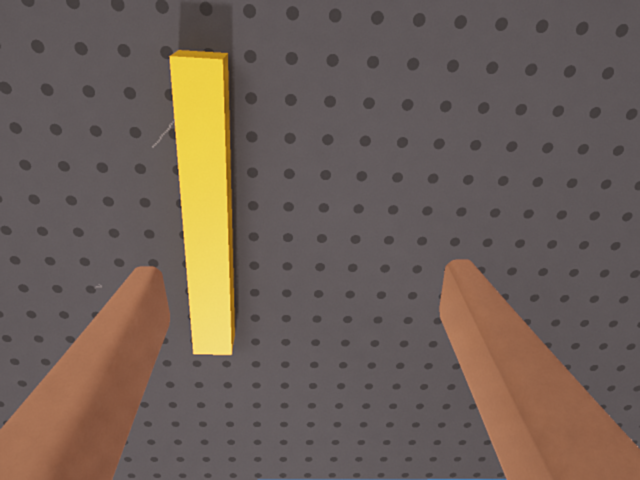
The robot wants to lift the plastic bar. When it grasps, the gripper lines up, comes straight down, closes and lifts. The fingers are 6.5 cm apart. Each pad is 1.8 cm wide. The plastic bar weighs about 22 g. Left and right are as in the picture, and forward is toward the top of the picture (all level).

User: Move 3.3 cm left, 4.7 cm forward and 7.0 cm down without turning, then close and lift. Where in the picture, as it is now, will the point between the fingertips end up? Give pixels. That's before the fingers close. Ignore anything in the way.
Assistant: (194, 40)

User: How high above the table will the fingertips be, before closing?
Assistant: 0.8 cm

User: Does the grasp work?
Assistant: Yes.
